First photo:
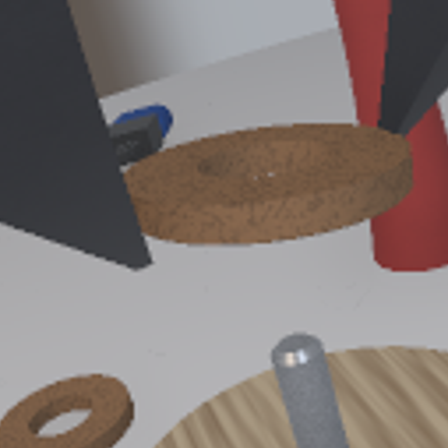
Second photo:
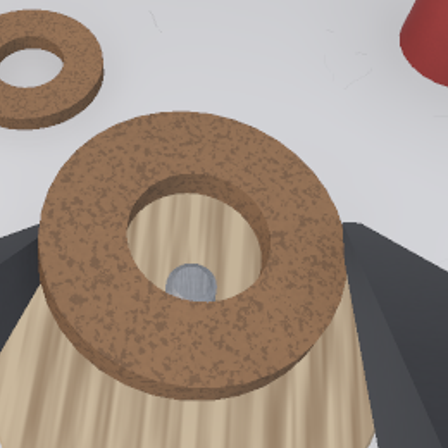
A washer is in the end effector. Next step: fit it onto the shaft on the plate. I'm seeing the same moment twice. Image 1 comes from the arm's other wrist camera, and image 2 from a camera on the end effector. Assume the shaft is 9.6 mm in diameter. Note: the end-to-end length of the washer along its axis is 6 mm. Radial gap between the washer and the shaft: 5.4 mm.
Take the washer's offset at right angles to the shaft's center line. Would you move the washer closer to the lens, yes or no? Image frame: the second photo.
No
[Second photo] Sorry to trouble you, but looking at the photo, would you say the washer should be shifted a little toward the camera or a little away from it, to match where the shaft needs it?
away
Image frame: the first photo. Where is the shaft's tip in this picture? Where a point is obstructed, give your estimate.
[294, 343]
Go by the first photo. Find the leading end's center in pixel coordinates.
[269, 193]
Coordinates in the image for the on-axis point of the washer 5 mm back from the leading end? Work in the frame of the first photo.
[265, 161]
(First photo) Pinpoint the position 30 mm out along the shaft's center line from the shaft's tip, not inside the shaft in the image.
[251, 187]
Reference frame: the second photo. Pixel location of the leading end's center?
[193, 252]
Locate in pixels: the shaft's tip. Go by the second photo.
[191, 282]
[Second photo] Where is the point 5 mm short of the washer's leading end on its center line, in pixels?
[199, 236]
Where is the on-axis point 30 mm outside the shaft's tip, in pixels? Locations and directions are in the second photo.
[197, 196]
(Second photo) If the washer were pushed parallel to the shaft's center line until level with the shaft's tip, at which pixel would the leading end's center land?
[187, 338]
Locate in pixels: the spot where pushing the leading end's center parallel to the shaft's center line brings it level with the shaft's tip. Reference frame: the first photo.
[316, 369]
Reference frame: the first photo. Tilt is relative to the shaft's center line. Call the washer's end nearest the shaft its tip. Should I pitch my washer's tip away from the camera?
Yes.
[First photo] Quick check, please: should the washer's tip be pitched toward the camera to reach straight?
No
